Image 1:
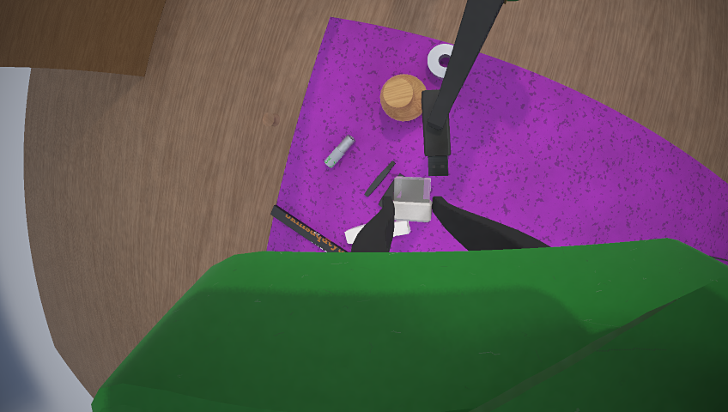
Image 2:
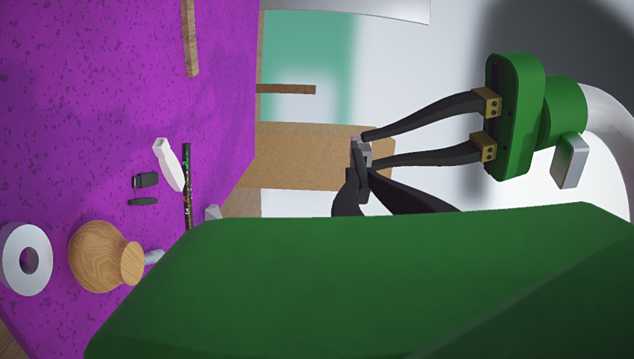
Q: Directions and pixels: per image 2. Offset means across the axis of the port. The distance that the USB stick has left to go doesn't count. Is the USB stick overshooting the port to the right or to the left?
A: left

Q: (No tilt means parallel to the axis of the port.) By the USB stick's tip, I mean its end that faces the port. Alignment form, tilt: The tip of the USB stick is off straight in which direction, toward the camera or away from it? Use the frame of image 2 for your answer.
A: The tip is off straight by 5° toward the camera.

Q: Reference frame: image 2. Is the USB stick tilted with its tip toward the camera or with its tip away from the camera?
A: It's tilted 5° with its tip toward the camera.

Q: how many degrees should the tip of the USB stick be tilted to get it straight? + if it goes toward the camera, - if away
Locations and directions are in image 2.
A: -5°

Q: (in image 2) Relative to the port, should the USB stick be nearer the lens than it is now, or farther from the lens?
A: Farther

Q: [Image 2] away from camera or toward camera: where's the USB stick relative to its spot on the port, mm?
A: toward camera, 16.7 mm
